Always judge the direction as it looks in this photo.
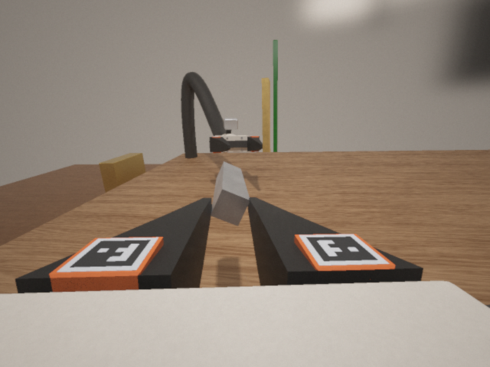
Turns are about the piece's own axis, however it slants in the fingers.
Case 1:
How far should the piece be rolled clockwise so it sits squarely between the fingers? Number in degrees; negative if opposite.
-24

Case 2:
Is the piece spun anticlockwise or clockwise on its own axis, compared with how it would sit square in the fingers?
Clockwise
